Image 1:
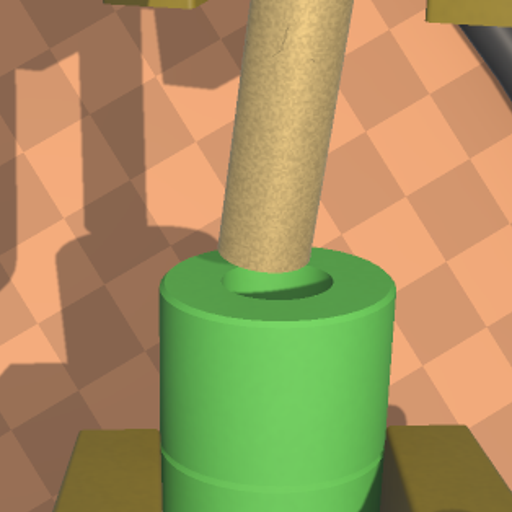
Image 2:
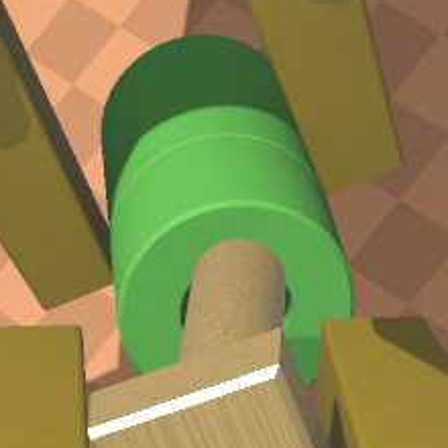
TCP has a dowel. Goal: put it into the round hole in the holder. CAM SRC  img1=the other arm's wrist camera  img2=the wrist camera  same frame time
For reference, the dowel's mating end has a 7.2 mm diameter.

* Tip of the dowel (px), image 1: (263, 252)
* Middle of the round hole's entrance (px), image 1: (277, 280)
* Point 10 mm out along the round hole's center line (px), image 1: (281, 157)
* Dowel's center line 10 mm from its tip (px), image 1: (282, 127)
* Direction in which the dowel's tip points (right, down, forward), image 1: [-0.07, 0.80, 0.60]
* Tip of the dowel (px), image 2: (239, 282)
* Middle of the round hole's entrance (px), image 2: (236, 311)
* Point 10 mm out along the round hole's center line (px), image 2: (248, 370)
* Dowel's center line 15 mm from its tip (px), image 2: (229, 362)
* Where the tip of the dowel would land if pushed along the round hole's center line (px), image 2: (234, 262)
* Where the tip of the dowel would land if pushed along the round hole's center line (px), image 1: (262, 298)
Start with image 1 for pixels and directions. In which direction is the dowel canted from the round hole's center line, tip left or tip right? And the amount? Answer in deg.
6° left
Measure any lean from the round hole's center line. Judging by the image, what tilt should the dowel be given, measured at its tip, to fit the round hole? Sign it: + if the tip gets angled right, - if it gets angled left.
6°
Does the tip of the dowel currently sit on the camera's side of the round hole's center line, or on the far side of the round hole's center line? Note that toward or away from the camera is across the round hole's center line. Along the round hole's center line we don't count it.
Camera's side
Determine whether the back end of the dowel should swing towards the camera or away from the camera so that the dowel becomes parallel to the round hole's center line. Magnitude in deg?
6° away
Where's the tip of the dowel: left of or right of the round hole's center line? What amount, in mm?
1.1 mm left
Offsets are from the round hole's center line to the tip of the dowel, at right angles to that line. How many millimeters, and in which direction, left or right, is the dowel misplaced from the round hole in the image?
1.1 mm, left
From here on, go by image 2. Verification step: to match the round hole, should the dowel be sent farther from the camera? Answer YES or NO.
YES
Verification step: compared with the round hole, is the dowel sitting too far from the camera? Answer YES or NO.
NO
